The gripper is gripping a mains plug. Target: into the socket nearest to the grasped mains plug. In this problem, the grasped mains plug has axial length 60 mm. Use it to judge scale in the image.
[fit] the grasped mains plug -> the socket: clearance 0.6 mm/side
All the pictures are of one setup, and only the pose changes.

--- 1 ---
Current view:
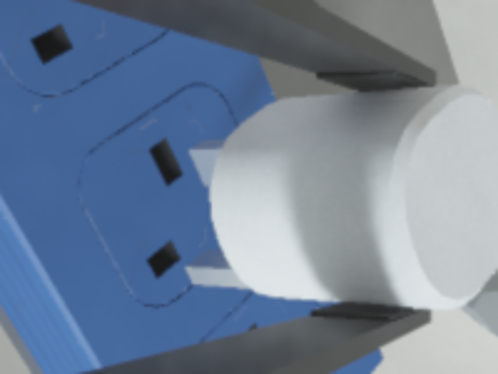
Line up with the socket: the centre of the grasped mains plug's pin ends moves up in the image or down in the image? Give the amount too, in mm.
1 mm up
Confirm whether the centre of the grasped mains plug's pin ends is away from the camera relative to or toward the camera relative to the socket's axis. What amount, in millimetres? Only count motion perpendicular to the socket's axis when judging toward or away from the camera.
4 mm toward
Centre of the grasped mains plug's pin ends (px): [216, 196]
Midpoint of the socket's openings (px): [181, 192]
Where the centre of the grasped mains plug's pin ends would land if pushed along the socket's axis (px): [167, 194]

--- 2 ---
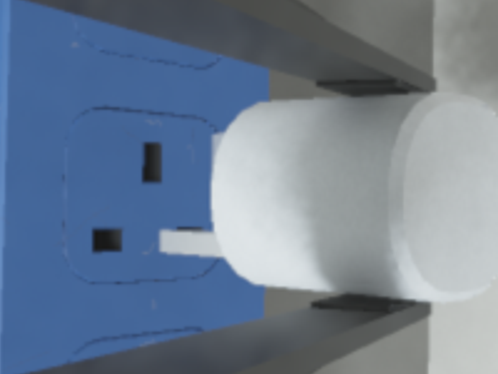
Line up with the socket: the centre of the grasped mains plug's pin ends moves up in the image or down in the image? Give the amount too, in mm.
1 mm down
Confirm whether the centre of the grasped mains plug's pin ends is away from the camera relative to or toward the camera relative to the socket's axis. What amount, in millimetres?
6 mm toward
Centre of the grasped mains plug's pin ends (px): [217, 192]
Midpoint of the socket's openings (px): [151, 196]
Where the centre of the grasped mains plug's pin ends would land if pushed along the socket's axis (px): [129, 192]
